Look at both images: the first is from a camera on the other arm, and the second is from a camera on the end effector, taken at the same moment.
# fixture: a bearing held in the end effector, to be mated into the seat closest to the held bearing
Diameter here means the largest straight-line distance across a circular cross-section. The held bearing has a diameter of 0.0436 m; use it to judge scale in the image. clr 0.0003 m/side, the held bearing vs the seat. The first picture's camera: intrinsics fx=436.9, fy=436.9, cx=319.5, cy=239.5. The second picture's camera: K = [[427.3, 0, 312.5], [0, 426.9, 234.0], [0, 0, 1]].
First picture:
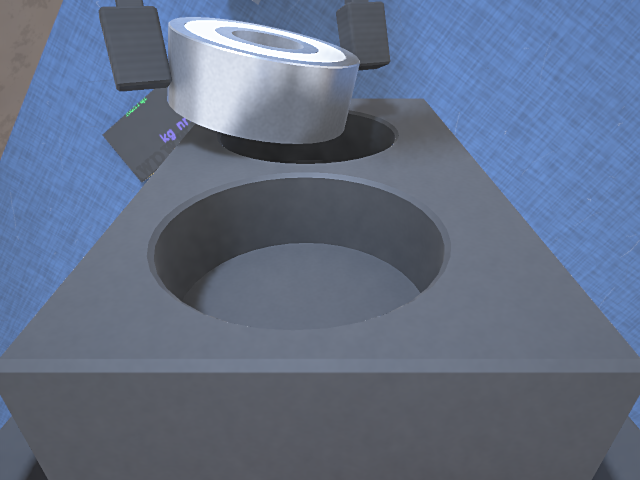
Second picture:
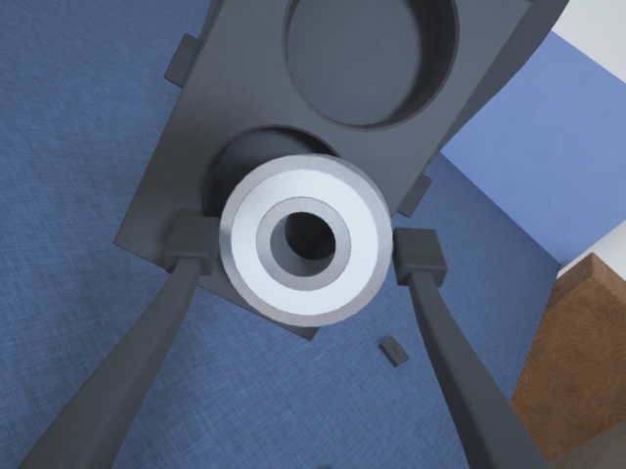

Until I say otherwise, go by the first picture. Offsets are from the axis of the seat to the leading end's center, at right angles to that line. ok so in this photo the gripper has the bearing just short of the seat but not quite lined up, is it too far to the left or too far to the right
too far to the left
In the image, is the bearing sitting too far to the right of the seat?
No
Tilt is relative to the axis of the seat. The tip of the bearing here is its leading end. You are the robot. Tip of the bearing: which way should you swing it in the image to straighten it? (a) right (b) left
a
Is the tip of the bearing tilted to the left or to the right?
The tip is tilted to the left.
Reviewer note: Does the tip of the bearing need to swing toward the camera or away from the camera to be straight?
The tip needs to swing 2° toward the camera.
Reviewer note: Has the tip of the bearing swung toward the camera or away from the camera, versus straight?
The tip has swung 2° away from the camera.
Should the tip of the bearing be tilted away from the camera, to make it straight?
No
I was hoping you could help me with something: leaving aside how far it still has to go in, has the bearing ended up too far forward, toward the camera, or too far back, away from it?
back
